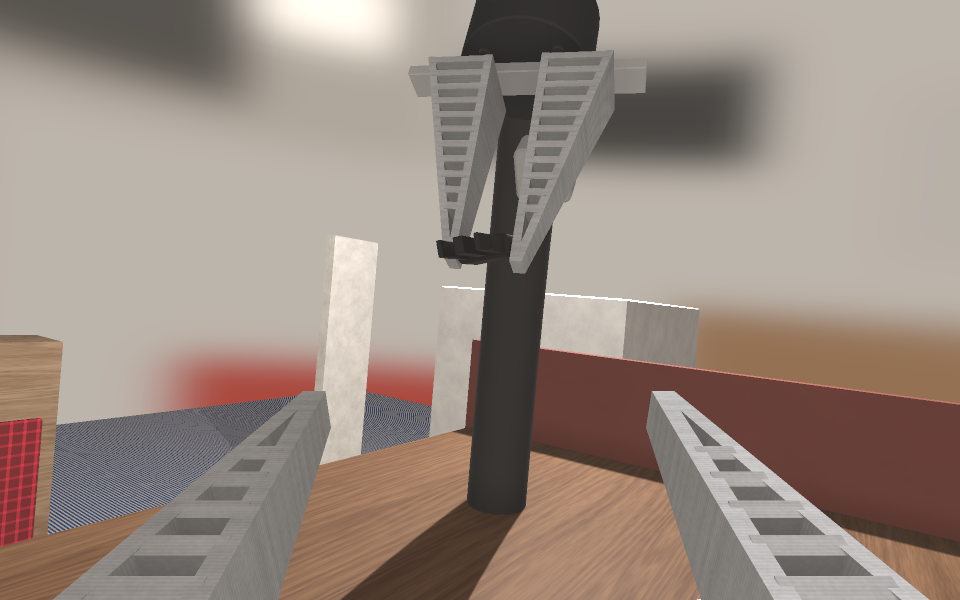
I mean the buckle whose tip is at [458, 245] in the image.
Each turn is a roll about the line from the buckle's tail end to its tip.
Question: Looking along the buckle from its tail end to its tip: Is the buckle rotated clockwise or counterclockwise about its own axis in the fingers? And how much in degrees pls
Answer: 14 deg clockwise
